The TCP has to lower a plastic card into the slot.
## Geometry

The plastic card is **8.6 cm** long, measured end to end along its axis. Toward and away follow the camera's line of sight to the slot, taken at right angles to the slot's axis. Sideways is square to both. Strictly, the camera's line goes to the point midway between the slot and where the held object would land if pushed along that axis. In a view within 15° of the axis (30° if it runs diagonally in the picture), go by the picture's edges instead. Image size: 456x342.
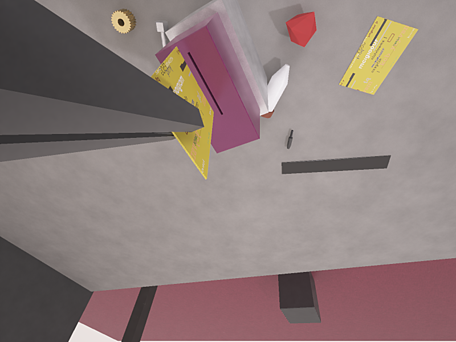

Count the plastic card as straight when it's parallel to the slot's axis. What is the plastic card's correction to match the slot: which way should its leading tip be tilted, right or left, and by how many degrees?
Right, 4 degrees
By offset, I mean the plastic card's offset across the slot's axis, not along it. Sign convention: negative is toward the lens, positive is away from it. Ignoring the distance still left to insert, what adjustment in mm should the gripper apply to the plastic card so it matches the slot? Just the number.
3.0
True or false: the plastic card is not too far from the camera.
True
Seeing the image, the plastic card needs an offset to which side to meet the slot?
The right
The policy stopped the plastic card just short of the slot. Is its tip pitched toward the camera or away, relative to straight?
Its tip is pitched away from the camera.
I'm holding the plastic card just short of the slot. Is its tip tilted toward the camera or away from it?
Away from the camera.
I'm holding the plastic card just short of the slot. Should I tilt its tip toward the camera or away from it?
Toward the camera.
